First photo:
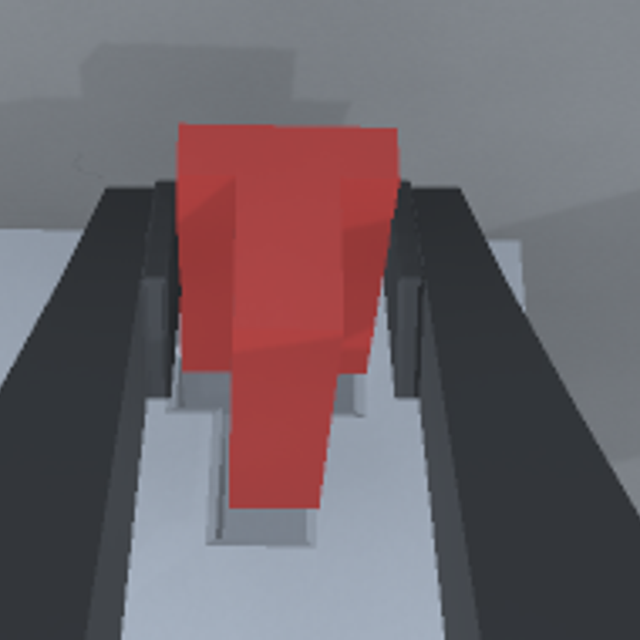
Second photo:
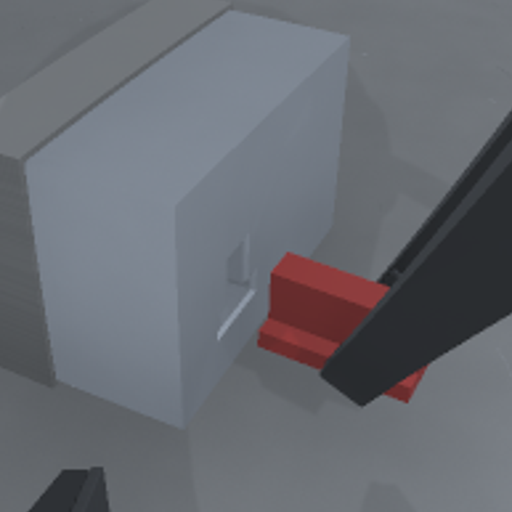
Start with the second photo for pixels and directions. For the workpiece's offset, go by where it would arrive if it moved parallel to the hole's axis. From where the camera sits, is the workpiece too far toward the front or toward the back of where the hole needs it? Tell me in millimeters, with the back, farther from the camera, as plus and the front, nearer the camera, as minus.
-1.7 mm
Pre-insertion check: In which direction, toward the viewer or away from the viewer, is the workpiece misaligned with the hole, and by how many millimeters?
Toward the viewer, 1.7 mm
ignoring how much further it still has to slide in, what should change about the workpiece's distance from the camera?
make it farther
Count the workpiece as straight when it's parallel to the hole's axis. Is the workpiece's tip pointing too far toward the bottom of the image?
No
